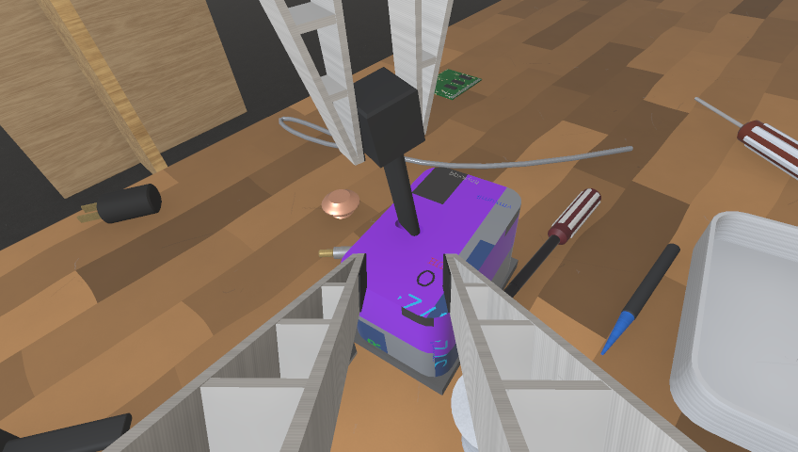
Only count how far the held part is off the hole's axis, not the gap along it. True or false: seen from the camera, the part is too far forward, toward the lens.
True
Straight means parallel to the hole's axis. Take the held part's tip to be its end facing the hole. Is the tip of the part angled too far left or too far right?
Too far right
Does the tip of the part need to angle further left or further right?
Further left
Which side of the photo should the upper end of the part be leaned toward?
The right.
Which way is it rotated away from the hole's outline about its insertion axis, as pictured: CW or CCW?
CW
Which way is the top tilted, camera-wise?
Toward the camera.
